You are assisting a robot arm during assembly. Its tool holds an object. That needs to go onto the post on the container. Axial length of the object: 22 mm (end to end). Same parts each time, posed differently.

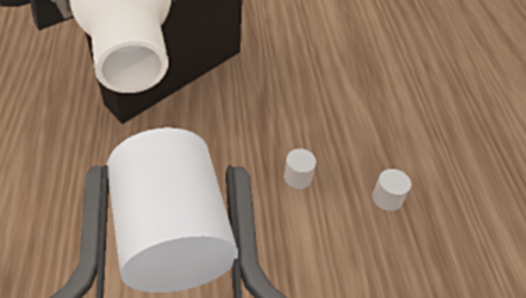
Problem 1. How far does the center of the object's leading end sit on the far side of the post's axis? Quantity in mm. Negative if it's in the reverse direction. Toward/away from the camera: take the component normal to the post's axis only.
1.8
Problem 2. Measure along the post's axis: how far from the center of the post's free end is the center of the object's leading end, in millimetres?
25.2 mm

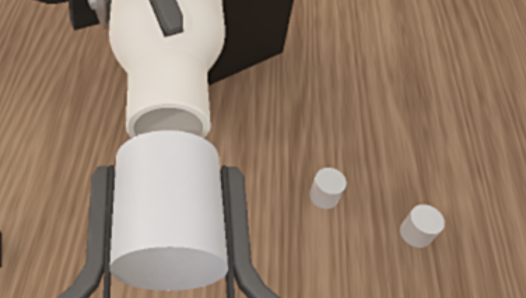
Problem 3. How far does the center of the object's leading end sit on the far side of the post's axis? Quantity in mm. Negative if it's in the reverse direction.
3.8
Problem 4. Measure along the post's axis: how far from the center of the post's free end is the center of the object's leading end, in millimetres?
4.7 mm

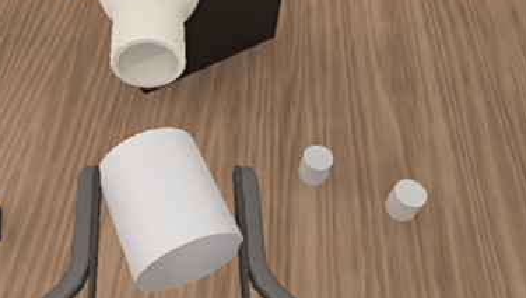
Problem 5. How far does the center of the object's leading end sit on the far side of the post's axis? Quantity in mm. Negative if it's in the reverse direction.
1.7
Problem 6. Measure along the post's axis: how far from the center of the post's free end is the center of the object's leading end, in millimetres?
23.9 mm

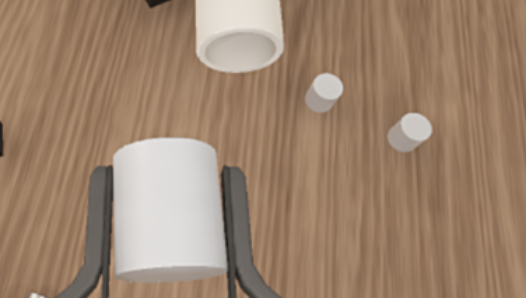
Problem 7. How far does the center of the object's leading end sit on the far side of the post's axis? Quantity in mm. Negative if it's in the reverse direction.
9.3
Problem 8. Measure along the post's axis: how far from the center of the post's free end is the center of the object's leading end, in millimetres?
17.7 mm

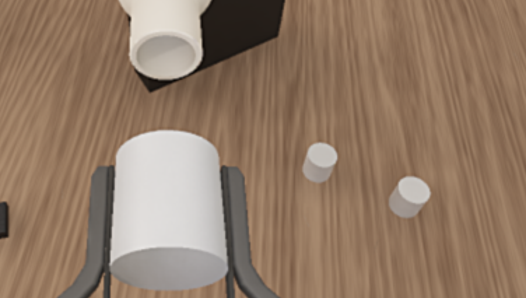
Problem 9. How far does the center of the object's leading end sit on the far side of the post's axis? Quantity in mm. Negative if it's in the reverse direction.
0.0
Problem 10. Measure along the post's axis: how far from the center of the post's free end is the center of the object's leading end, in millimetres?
27.8 mm
